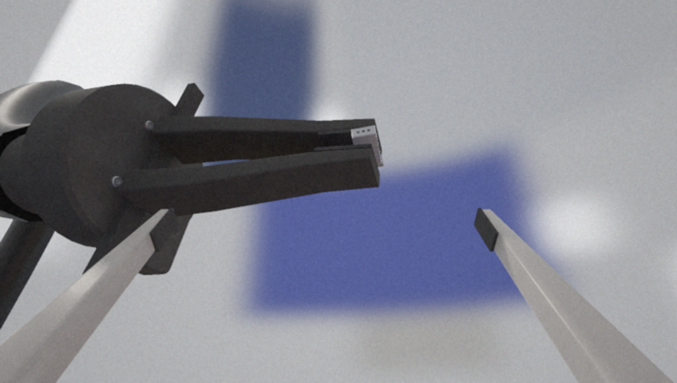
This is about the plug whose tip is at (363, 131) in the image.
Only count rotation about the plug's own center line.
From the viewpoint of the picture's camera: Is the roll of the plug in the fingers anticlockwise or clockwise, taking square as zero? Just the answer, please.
Anticlockwise
